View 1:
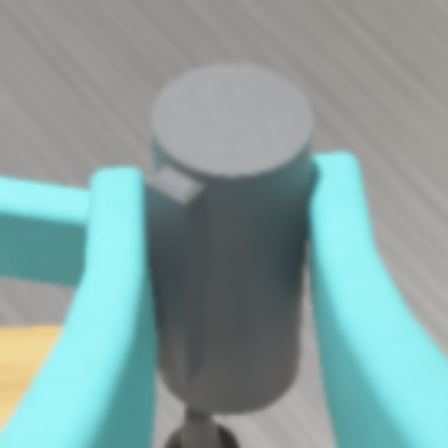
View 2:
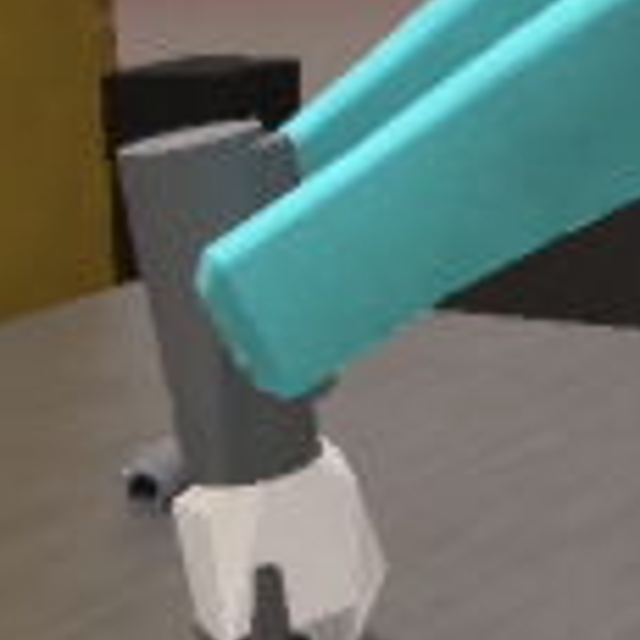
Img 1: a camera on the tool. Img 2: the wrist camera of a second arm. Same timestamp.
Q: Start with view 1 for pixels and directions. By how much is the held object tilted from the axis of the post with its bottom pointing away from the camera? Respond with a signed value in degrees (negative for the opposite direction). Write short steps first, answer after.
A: Bottom at x=228, y=360
30 mm back along its center line: x=232, y=121
If it were straight, that would be at x=213, y=156
The difference has a component of 35.3 px away from the camera
At about 9.78 px/mm, that's 35.3 / 9.78 = 3.6 mm
Its rear end leans asin(3.6 / 30) = 7° that way, so its bottom points towards the camera
Final answer: -7
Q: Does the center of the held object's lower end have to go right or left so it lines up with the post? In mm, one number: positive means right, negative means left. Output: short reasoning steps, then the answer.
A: Bottom at x=228, y=360, post at x=197, y=412
Gap along the axis ≈ 9.1 mm
Pushed straight on, it lands at x=232, y=413
Its miss has a component of 34.3 px right
Scale that way ≈ 10.66 px/mm
Offset = 34.3 / 10.66 = 3.2 mm
Final answer: -3.2
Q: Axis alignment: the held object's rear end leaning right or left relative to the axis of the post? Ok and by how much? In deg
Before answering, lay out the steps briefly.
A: Bottom at x=228, y=360
30 mm back along its center line: x=232, y=121
If it were straight, that would be at x=213, y=156
The difference has a component of 22.4 px right
At about 12.5 px/mm, that's 22.4 / 12.5 = 1.8 mm
Its rear end leans asin(1.8 / 30) = 3° that way, so its bottom points left
Final answer: Right, 3°
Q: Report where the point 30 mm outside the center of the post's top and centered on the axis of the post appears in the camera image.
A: x=179, y=223
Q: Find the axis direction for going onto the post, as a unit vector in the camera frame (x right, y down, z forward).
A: [0.03, 0.64, 0.77]
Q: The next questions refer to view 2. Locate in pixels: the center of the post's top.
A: x=267, y=568
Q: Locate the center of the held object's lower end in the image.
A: x=254, y=466
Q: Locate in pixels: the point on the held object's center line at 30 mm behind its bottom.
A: x=189, y=142
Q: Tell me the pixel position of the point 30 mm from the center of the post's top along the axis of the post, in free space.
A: x=249, y=247
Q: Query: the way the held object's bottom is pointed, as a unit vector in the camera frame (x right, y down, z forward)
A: [0.21, 0.90, 0.38]
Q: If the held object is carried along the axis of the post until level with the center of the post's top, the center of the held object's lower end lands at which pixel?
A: x=259, y=558
